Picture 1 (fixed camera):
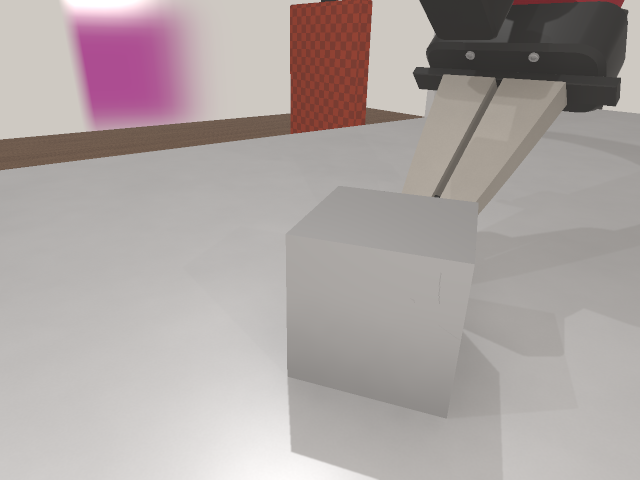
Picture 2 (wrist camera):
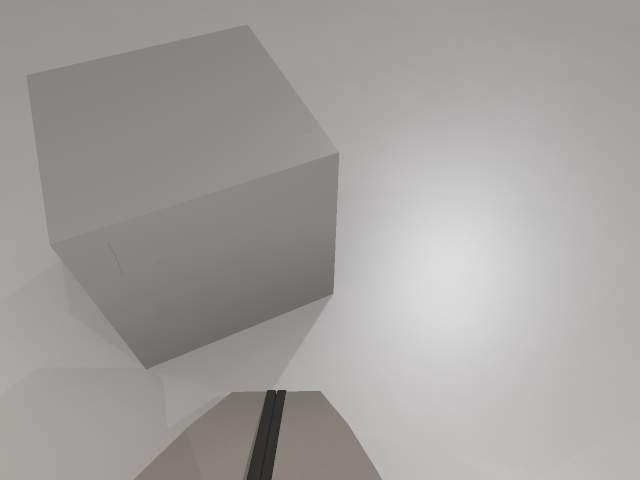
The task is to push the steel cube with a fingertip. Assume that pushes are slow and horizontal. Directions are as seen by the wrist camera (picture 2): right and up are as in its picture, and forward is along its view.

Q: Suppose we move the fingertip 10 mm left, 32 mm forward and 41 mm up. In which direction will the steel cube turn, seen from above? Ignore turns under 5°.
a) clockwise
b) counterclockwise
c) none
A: b
